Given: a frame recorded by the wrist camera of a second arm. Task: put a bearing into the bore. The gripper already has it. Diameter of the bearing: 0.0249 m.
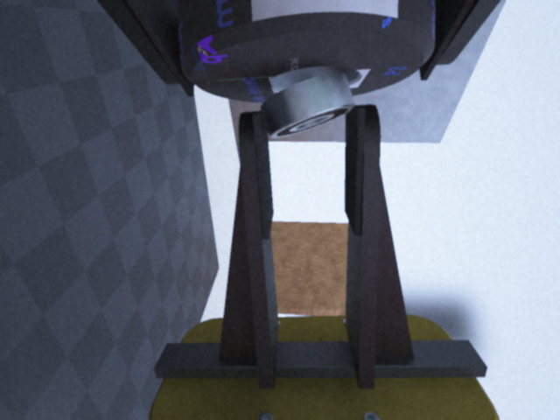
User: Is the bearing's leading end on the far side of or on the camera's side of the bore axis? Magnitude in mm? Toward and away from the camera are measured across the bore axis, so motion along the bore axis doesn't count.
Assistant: 6 mm to the camera's side
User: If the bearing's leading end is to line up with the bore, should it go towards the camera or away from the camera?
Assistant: away
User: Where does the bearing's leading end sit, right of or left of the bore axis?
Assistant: left
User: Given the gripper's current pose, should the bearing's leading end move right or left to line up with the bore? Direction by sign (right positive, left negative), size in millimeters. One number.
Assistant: +4
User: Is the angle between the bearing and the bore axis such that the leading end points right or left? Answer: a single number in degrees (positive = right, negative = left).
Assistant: -16
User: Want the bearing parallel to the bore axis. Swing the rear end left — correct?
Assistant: yes
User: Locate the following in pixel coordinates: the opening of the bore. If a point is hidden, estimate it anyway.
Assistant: (315, 81)
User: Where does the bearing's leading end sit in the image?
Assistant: (302, 93)
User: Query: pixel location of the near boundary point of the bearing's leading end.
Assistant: (300, 81)
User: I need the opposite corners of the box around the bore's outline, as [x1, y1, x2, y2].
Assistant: [272, 67, 359, 92]
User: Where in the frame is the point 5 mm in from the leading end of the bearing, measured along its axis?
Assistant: (308, 111)
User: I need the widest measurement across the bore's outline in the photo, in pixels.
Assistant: 87
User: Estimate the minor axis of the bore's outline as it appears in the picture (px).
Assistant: 24
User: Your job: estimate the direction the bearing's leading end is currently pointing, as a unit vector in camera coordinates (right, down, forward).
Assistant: [-0.32, -0.94, -0.10]
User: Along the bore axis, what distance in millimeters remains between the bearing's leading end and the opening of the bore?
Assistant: 5 mm
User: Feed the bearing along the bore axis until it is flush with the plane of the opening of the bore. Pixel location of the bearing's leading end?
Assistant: (301, 76)
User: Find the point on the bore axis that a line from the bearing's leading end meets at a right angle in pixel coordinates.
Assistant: (315, 97)
